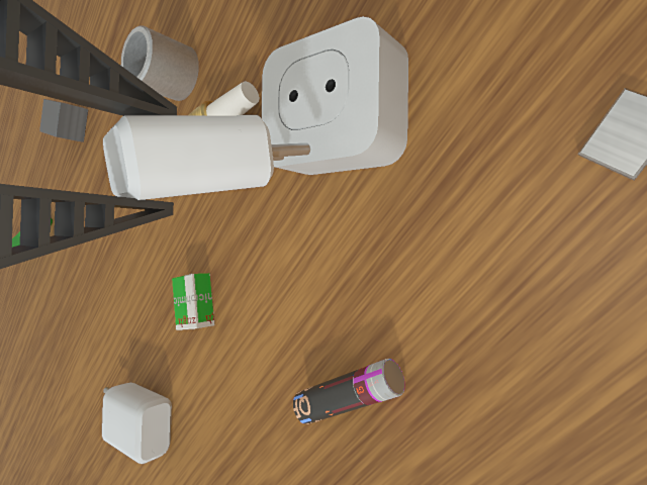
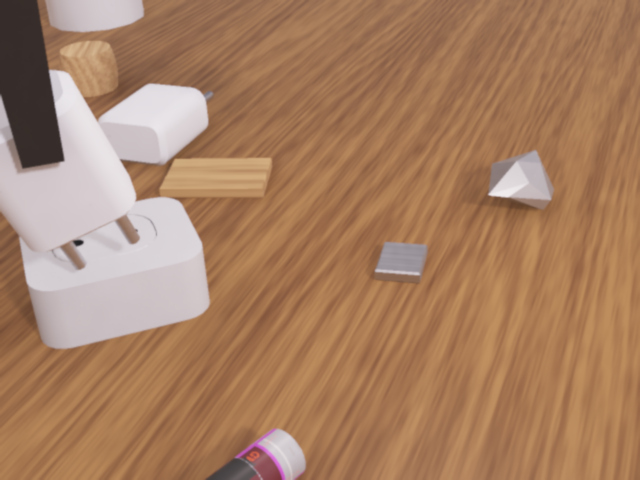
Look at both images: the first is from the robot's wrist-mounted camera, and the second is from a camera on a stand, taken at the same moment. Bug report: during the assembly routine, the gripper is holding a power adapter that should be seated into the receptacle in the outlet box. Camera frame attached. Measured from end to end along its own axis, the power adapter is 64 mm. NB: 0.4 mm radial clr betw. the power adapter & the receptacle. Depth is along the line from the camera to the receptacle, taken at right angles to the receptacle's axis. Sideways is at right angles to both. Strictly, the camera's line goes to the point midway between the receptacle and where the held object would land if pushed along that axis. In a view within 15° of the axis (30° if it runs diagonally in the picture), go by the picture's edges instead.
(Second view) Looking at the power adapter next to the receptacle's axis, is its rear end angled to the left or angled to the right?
Left

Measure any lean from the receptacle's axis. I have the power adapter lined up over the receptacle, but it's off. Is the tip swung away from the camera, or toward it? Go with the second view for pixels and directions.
Away from the camera.

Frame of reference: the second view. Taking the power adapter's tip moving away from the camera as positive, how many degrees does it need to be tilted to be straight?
-13°

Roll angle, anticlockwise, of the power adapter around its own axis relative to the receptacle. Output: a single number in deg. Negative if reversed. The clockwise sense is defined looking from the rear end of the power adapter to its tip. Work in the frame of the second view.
-2

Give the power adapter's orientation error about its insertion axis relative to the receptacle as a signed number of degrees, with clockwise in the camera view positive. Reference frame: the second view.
2°

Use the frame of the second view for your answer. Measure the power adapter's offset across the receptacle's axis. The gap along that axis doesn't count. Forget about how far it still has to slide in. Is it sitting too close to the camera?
Yes

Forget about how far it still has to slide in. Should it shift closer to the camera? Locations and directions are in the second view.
No

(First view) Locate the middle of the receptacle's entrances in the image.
(311, 91)

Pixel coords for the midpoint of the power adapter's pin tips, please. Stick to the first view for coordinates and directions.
(294, 151)

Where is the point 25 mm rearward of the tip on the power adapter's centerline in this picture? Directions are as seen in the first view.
(234, 155)

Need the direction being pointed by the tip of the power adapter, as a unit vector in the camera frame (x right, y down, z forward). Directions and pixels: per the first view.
[0.81, -0.17, 0.56]

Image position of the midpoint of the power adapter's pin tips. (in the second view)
(108, 253)

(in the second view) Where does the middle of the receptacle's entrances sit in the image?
(103, 237)

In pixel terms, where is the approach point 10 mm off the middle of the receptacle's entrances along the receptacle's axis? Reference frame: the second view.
(99, 212)

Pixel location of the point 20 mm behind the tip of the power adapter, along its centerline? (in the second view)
(80, 211)

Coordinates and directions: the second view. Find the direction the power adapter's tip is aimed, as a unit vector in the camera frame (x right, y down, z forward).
[0.26, 0.65, 0.71]

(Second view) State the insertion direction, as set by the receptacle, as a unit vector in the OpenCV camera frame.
[0.05, 0.86, 0.51]

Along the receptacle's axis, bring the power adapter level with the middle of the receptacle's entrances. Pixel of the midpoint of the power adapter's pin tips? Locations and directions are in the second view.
(112, 273)

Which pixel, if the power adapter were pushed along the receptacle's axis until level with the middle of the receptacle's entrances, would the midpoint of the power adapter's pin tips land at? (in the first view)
(307, 155)
